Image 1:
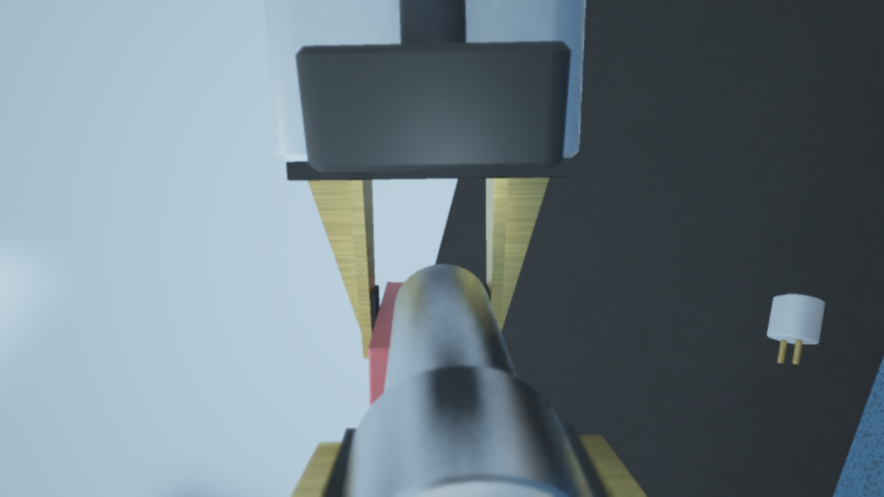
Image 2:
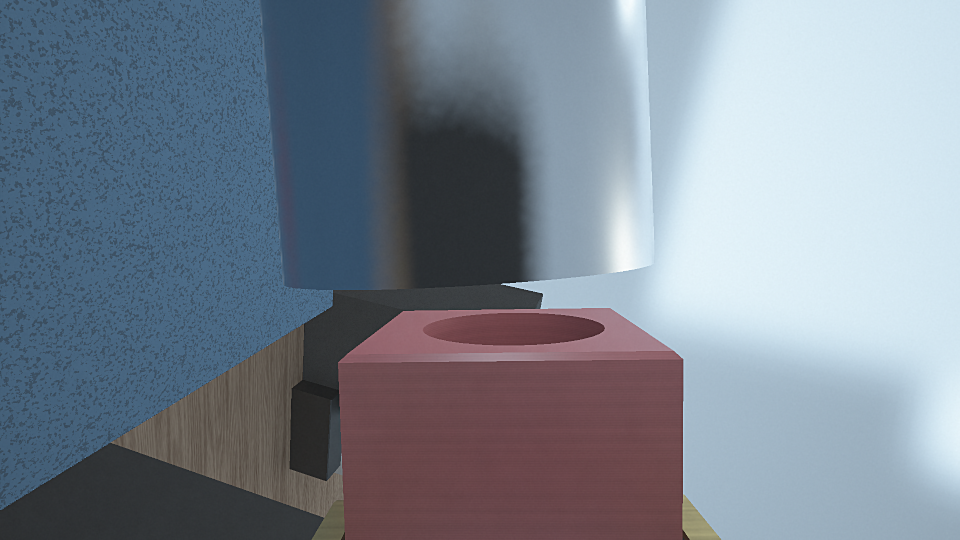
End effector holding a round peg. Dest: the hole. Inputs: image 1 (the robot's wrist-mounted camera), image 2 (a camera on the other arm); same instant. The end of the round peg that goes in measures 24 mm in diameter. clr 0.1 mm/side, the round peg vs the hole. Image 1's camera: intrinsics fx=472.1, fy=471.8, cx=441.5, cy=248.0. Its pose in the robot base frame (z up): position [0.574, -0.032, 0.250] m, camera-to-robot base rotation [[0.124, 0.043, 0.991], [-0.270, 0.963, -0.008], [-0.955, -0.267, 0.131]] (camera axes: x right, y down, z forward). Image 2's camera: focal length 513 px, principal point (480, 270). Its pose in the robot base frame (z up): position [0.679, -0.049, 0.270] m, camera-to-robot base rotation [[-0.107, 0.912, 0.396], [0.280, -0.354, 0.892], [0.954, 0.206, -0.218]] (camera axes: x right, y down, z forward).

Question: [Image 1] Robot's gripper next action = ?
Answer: Tilt the round peg's back end 2° to the left, pivoting on its tip. Move the round peg 3.8 mm to the left and 33.8 mm away from the viewer. Then guide it straight in.
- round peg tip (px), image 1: (442, 308)
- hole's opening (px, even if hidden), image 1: (427, 399)
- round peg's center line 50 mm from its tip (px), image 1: (457, 445)
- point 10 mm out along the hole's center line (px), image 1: (426, 421)
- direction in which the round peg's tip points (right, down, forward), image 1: [-0.05, -0.29, 0.95]
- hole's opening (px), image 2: (512, 326)
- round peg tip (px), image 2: (470, 269)
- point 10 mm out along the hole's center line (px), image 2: (511, 252)
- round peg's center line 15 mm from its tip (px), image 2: (456, 44)
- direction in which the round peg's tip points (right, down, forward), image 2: [0.06, 1.00, 0.07]
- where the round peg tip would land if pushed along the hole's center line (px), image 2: (473, 412)
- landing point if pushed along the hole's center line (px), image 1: (441, 293)
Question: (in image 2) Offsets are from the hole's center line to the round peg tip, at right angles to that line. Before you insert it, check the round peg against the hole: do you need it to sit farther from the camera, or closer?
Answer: Farther
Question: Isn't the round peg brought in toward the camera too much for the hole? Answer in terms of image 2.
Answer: Yes
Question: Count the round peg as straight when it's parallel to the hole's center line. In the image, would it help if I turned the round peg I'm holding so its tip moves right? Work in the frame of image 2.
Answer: No
